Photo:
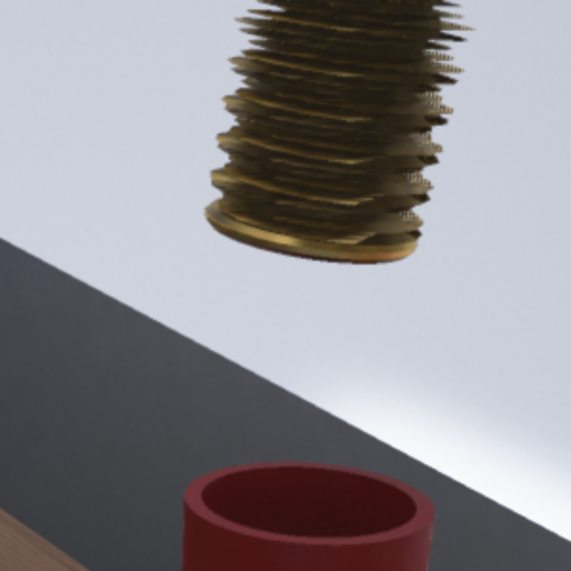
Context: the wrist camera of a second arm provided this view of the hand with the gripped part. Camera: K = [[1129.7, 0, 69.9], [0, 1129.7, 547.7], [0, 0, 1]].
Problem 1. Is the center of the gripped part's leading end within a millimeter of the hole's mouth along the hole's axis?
No
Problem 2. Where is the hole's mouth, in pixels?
(307,499)
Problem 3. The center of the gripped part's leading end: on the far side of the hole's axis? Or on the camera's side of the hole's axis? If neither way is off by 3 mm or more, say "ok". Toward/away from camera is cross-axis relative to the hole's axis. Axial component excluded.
ok
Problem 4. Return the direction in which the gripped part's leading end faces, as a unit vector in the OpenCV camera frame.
[-0.11, 0.87, 0.49]
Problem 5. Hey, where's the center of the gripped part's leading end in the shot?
(308,235)
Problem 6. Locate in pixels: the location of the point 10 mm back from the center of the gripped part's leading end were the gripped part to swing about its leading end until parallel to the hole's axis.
(317,118)
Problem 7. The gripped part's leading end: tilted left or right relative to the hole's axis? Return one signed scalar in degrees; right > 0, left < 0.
-8
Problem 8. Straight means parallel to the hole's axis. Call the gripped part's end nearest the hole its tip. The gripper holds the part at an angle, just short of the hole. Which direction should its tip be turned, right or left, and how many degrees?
Right, 8 degrees
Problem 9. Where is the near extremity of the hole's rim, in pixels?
(305,537)
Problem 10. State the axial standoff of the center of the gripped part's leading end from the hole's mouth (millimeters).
26
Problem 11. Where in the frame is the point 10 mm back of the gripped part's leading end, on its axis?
(332,120)
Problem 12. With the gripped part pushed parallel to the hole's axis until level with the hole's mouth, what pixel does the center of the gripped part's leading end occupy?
(288,499)
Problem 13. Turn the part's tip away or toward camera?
toward
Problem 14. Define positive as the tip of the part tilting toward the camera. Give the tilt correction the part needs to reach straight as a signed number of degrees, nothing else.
6
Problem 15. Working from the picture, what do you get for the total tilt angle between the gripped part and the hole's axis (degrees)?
10
